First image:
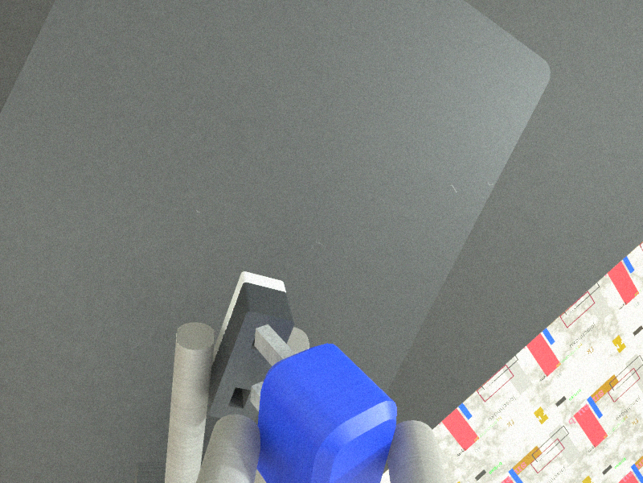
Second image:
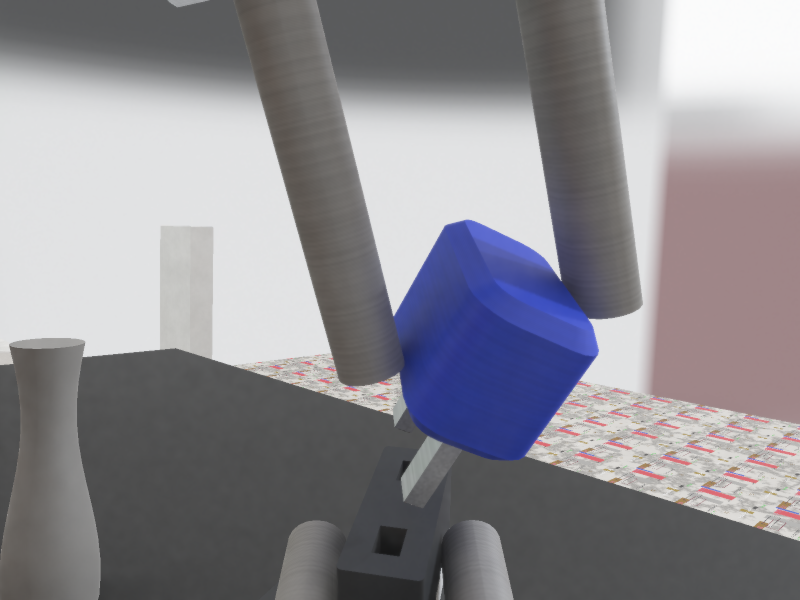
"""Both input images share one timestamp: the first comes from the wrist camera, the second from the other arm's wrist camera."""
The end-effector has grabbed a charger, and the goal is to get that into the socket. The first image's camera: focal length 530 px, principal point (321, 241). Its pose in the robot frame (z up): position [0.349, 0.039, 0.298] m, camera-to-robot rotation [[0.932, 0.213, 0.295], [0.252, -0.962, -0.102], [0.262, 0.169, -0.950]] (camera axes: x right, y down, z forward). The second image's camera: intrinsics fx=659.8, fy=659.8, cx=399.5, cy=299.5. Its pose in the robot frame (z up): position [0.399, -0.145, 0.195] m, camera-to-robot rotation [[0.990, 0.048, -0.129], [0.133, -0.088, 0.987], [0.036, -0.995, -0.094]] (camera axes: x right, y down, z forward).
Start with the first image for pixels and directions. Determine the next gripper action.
Tilt the charger's back end 25° left and 12° toward the camera, pivoting on its tip. Twist it 18° clockwise, as seen from its back end. Shift the charger 2 mm left and 7 mm away from the camera. Then slide it straight in.

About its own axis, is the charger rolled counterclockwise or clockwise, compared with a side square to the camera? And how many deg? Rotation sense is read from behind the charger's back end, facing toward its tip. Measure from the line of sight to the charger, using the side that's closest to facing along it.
31° clockwise

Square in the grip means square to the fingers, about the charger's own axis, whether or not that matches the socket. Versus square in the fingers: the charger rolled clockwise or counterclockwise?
clockwise
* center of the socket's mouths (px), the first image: (250, 369)
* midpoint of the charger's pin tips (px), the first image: (257, 363)
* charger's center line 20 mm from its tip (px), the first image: (296, 408)
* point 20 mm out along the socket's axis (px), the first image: (256, 414)
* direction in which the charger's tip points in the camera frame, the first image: [-0.60, -0.46, 0.66]
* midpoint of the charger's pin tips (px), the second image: (405, 456)
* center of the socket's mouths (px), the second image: (401, 503)
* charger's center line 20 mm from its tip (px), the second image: (453, 380)
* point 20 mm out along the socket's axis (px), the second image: (401, 412)
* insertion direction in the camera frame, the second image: [0.00, 0.94, 0.33]
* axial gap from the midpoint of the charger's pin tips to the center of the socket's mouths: 6 mm
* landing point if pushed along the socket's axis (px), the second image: (405, 481)
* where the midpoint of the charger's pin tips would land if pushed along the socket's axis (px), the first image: (256, 350)
